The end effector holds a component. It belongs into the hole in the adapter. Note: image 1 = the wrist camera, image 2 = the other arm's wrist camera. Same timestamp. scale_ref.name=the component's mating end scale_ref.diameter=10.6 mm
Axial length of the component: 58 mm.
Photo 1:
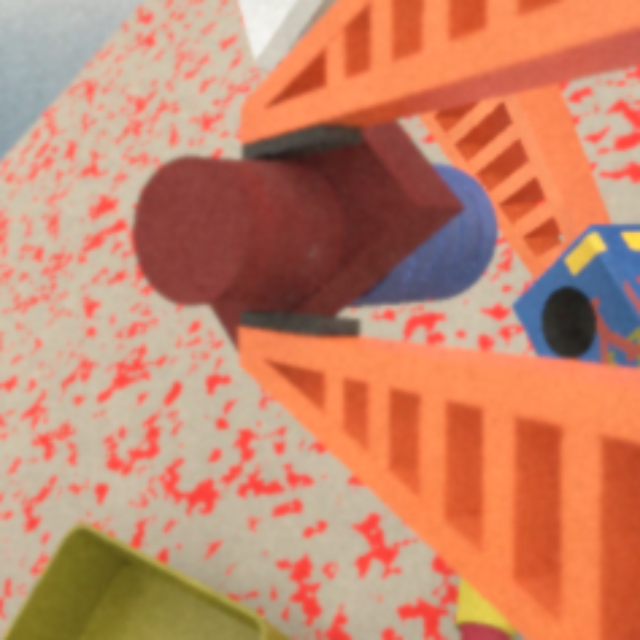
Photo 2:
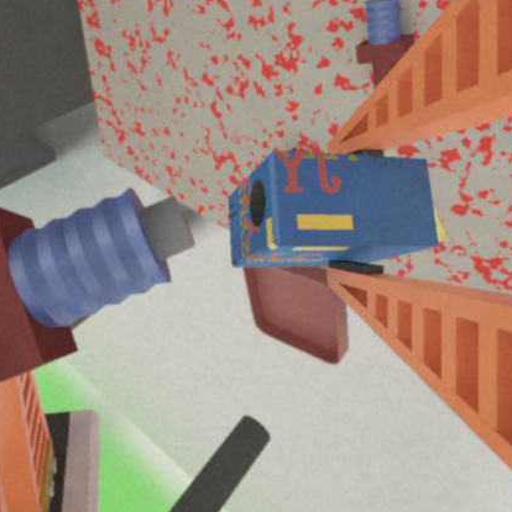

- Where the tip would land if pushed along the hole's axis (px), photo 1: x=561, y=234
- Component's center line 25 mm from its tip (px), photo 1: x=358, y=232
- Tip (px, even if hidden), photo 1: x=452, y=232
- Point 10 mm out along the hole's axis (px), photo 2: x=214, y=202
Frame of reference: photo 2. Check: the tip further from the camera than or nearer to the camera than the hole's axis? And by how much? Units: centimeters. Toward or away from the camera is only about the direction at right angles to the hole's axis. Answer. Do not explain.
1.27 cm nearer
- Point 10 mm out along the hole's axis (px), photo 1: x=510, y=323
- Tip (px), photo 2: x=185, y=220
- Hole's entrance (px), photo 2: x=257, y=203
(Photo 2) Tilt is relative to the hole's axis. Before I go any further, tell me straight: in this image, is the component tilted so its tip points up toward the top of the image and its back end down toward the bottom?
Yes
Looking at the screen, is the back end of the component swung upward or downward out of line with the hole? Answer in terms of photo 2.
downward
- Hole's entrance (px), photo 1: x=567, y=322
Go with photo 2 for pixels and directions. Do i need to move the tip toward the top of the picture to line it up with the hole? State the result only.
Yes
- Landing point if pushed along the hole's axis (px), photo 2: x=277, y=222
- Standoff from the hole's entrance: 1.87 cm
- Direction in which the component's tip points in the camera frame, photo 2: [0.92, -0.38, 0.03]
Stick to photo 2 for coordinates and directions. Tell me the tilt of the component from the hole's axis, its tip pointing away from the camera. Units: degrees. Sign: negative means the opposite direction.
-12
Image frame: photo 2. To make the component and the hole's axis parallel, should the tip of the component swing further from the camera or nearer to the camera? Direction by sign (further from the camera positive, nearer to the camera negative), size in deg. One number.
+12
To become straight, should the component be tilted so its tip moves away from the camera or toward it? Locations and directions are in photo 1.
It should be tilted so its tip moves toward the camera.
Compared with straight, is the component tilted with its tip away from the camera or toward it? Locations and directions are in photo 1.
It's tilted with its tip away from the camera.
